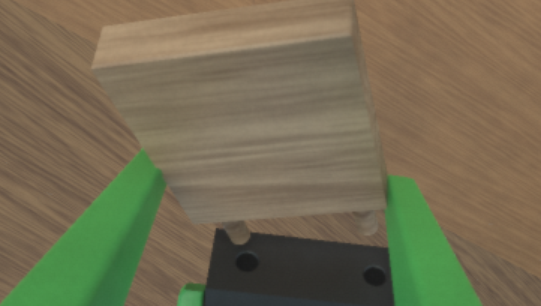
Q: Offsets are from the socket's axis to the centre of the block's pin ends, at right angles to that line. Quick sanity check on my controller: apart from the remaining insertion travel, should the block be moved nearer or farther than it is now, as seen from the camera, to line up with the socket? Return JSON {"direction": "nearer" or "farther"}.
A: {"direction": "nearer"}

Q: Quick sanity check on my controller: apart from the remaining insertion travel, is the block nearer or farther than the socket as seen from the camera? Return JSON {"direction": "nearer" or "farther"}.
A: {"direction": "farther"}

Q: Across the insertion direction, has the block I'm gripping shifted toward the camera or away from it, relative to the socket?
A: It has shifted away from the camera.

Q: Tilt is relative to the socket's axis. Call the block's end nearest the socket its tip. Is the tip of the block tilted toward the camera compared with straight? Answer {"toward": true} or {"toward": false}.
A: {"toward": false}

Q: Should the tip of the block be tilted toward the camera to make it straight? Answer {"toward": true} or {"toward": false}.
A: {"toward": true}

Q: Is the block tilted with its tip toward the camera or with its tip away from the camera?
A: It's tilted 7° with its tip away from the camera.

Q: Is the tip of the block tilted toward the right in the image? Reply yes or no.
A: yes

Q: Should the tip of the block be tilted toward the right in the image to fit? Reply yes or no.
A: no

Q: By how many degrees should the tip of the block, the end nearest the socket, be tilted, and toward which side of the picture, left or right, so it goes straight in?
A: 18° to the left

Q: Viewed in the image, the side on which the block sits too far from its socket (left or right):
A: Left

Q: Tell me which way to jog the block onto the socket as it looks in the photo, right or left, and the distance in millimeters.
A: Right, 3.4 millimeters

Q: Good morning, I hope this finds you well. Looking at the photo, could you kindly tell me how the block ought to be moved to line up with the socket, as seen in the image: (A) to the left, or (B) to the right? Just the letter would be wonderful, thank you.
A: B
